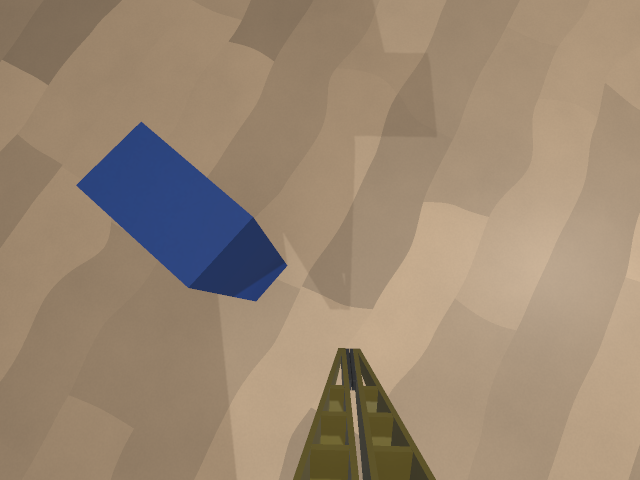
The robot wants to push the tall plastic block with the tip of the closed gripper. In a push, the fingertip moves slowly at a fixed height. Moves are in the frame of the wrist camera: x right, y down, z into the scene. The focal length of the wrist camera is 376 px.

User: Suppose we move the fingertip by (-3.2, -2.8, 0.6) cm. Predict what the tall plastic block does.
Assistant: It slides along with almost no turn.

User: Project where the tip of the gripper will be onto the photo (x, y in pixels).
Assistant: (262, 274)
